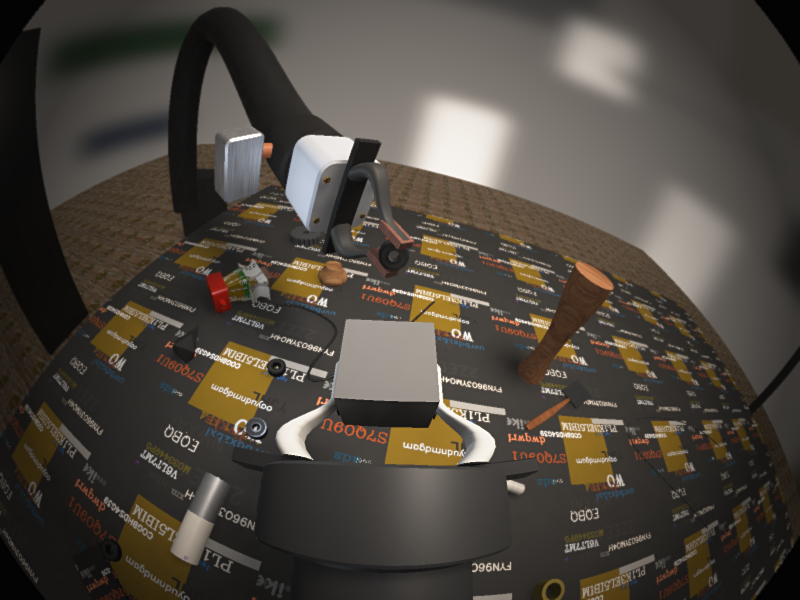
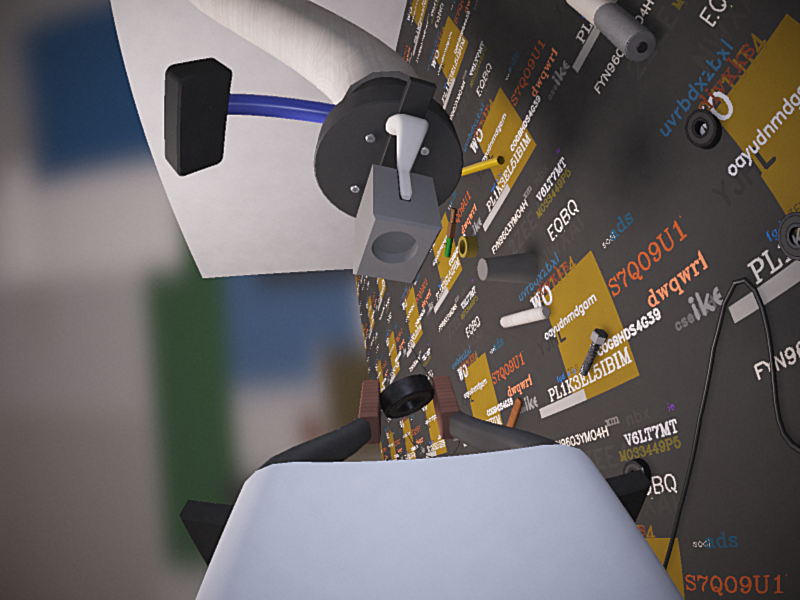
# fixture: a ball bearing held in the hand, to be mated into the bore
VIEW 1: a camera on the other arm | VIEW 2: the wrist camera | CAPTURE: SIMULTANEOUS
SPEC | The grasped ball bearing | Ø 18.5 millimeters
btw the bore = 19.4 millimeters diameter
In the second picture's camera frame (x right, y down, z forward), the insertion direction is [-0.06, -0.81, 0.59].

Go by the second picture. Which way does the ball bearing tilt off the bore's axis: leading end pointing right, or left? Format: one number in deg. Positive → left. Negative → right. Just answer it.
21

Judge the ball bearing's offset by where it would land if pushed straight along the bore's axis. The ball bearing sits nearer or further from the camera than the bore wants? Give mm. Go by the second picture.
Further, 4.5 mm.

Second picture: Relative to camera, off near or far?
Far
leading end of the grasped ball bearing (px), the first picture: [394, 256]
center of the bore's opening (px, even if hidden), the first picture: [381, 337]
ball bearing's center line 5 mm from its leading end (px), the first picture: [393, 253]
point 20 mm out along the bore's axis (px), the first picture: [383, 305]
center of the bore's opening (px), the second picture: [394, 248]
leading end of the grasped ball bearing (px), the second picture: [403, 390]
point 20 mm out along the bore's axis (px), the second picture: [397, 285]
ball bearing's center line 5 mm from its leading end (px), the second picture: [409, 402]
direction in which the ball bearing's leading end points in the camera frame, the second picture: [-0.40, -0.72, 0.56]
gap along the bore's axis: 61.4 mm
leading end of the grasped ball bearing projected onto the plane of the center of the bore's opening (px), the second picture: [394, 255]
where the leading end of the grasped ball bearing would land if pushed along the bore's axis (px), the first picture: [391, 339]
